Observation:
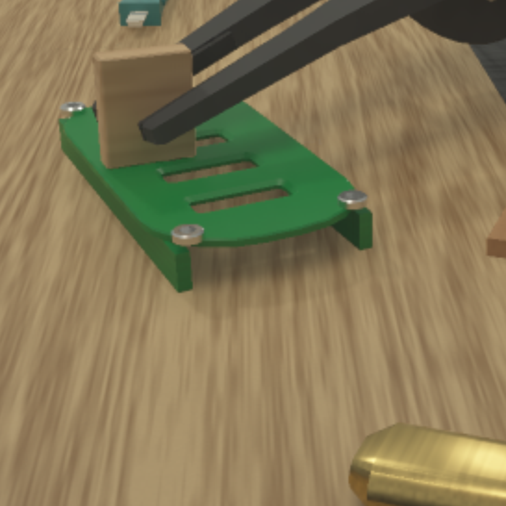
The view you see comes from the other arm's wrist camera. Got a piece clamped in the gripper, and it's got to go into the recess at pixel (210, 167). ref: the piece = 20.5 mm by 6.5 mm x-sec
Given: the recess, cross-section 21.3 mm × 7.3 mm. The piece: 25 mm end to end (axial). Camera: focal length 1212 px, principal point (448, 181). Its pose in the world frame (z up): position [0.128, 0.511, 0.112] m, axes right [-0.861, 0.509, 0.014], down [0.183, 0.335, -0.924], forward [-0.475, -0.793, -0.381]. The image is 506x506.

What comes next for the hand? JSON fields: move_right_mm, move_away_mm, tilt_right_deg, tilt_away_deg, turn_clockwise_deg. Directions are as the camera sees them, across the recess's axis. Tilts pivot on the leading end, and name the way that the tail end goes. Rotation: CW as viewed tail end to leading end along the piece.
{"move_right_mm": 13.3, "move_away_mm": -6.6, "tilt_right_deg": -1, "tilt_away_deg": 0, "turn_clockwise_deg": -2}

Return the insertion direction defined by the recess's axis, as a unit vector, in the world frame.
[0.00, 0.00, -1.00]

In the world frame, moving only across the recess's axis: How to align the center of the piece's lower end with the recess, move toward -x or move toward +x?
-x

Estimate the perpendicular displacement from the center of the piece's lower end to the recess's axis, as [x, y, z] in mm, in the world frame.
[-10.7, 10.3, 0.0]

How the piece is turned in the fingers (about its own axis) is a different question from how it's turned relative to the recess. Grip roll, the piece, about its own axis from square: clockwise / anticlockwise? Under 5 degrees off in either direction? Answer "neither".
Clockwise

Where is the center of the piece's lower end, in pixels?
(149, 159)

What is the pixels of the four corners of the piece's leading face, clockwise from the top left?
(102, 161), (187, 149), (195, 156), (108, 169)

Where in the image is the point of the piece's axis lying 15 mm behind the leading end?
(145, 96)

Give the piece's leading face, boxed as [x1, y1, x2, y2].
[102, 149, 195, 169]

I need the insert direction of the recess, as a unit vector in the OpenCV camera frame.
[-0.01, 0.92, 0.38]

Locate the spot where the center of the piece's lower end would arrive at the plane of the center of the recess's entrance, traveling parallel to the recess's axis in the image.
(149, 160)

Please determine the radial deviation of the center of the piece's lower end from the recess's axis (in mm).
14.9 mm
